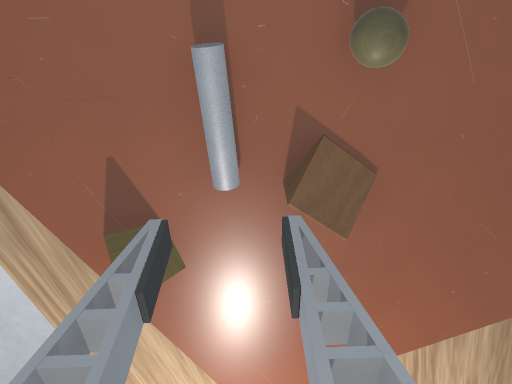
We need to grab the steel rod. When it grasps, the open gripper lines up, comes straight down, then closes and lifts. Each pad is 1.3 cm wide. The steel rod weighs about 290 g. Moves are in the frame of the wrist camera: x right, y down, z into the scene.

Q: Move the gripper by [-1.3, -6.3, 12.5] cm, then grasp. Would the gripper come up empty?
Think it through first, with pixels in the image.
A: Open fingertips: [195, 126] and [251, 124]
Their height above the table: 1.0 cm
Way in: clear.
The fingers overlap it by 1.1 cm from their tips.
Width at the pads: 2.1 cm
Once gripped, the pads press on it head-on.
Weight: about 290 g
Center of mass: [217, 121], 0.3 cm horizontally from the middle of where it's gripped
The pads can hold that.
Answer: No
